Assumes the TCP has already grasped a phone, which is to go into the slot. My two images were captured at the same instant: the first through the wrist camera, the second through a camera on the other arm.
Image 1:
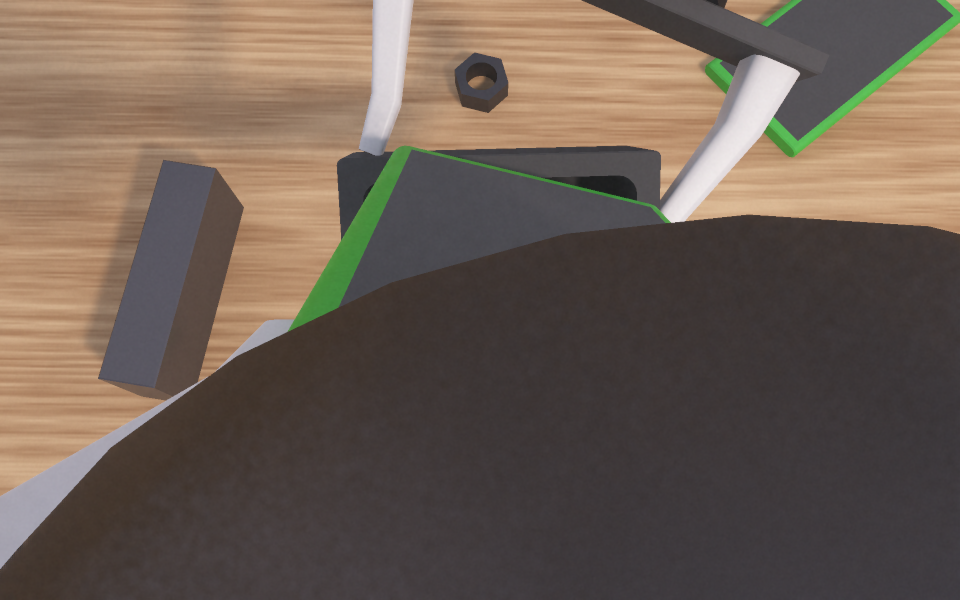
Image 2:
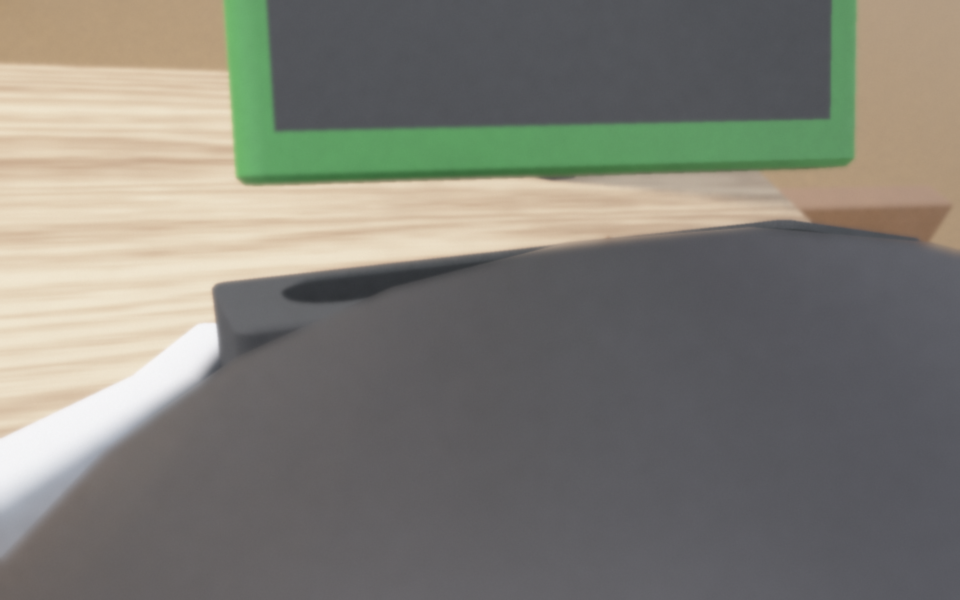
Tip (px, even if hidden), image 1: [526, 192]
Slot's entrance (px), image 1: [501, 202]
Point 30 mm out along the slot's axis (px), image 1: [512, 216]
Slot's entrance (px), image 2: [585, 259]
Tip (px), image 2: [556, 175]
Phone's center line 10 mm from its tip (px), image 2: [554, 83]
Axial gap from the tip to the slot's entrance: 10.4 mm
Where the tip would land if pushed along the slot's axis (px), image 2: [558, 269]
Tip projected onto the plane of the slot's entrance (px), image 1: [522, 188]
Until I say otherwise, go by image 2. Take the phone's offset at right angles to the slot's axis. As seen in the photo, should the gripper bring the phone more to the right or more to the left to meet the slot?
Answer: It should bring it more to the right.
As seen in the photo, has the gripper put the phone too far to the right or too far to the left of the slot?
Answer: It has put it too far to the left.
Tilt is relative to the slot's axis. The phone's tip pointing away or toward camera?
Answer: toward
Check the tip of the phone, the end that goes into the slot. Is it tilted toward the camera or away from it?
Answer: Toward the camera
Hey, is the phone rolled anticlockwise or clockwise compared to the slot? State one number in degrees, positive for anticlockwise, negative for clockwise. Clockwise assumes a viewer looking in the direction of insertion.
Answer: -15
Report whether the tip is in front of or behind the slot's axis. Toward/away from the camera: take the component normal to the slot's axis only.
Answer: In front
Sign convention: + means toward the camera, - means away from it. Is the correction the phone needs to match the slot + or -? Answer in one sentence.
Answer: The correction is -.
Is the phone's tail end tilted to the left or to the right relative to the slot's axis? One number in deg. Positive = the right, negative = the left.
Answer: 0
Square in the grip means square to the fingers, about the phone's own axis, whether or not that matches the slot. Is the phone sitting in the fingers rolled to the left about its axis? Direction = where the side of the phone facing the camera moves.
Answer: Yes
